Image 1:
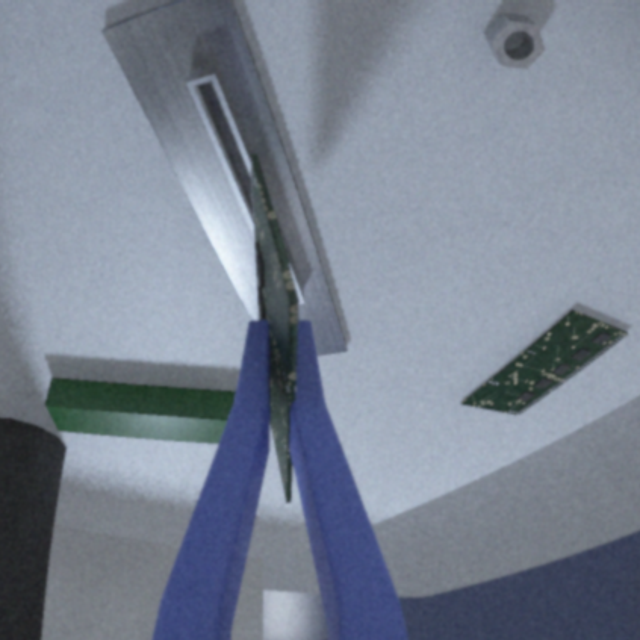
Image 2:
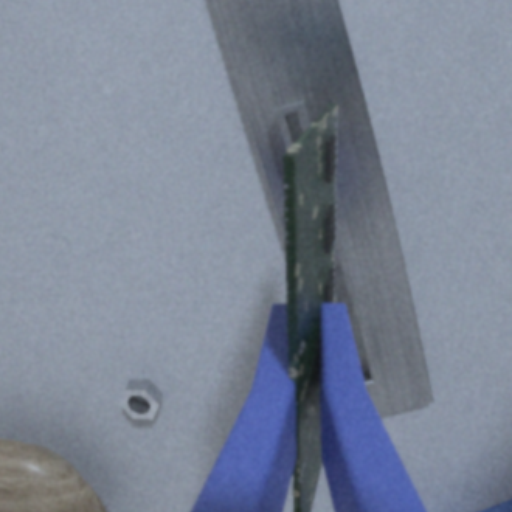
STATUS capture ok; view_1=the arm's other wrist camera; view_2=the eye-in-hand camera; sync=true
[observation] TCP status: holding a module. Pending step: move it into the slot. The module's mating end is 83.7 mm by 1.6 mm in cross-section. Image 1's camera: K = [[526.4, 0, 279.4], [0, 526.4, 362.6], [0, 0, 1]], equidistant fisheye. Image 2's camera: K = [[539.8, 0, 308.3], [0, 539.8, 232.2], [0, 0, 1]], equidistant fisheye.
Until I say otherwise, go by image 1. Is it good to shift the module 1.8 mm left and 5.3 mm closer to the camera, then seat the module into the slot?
Not yet. Tilt the module's tail end 10 deg left and 4 deg farther from the camera, pivoting on its leading end. Turn it 16 deg counterclockwise, as seen from its tail end. Then make that move, and guide it straight in.
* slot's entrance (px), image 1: (256, 210)
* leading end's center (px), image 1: (259, 290)
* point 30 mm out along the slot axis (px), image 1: (252, 288)
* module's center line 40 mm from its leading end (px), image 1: (288, 421)
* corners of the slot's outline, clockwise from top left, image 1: (197, 88), (210, 84), (297, 300), (288, 301)
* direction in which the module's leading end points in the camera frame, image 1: [-0.18, -0.79, 0.58]
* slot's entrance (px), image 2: (333, 262)
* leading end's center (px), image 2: (331, 285)
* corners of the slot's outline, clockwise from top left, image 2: (284, 117), (297, 113), (372, 380), (361, 383)
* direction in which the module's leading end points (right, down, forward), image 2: [0.18, -0.38, 0.91]
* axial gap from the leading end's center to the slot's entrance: 26.0 mm
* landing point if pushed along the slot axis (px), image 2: (328, 244)
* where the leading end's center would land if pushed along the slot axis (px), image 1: (261, 224)

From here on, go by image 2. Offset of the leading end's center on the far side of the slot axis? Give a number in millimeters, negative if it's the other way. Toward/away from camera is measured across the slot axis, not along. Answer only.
-5.5

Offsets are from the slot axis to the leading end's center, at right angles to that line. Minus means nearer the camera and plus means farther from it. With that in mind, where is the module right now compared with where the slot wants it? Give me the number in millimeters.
-5.5 mm
